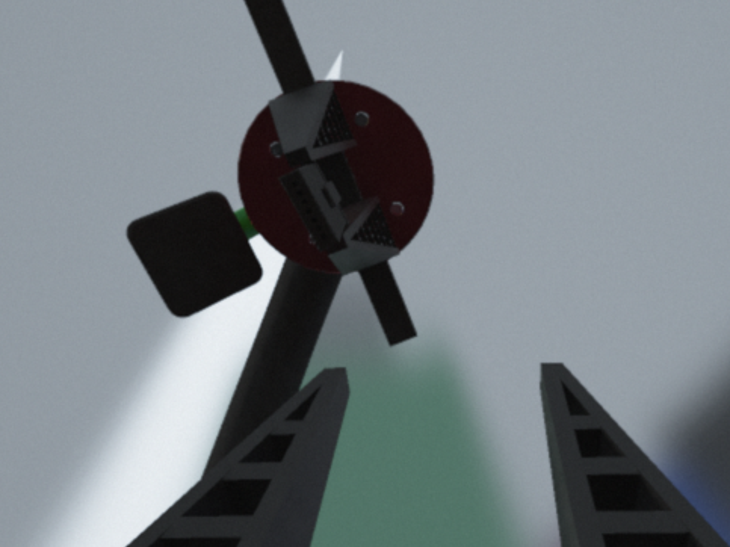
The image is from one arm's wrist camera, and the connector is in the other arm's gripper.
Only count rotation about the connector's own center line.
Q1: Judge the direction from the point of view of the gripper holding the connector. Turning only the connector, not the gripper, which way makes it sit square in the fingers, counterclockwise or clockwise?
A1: Counterclockwise
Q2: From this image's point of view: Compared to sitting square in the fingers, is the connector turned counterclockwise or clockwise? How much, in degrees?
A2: Counterclockwise, 6 degrees
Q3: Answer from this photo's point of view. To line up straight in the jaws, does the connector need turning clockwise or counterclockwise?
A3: Clockwise
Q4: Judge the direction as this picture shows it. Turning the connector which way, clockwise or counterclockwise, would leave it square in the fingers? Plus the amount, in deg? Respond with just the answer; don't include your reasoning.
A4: Clockwise, 6 degrees
